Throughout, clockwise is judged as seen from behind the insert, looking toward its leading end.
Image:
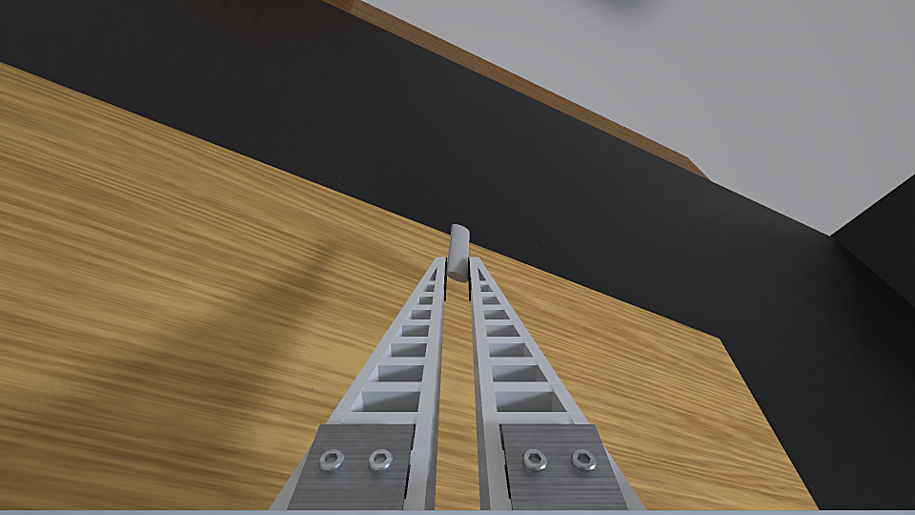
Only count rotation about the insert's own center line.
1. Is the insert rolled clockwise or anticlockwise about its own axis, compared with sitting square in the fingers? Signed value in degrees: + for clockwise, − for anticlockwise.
26
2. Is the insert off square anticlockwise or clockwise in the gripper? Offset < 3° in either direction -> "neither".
clockwise
